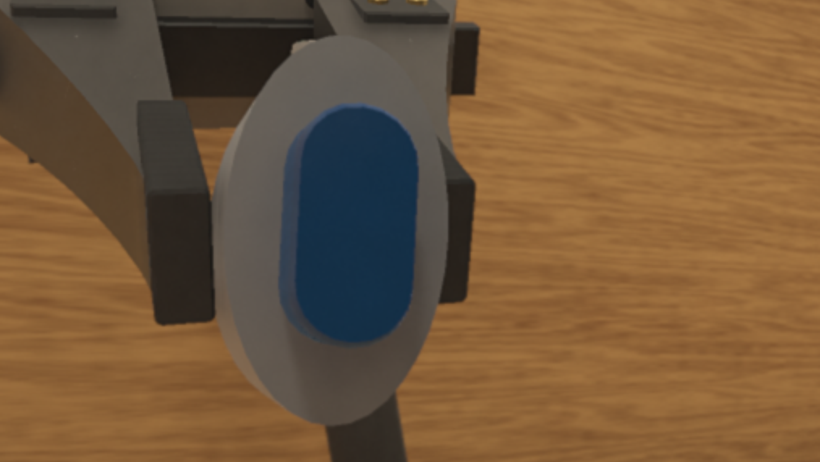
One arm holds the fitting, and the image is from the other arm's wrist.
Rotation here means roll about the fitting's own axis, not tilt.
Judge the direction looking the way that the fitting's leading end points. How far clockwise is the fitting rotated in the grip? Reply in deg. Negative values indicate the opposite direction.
-7
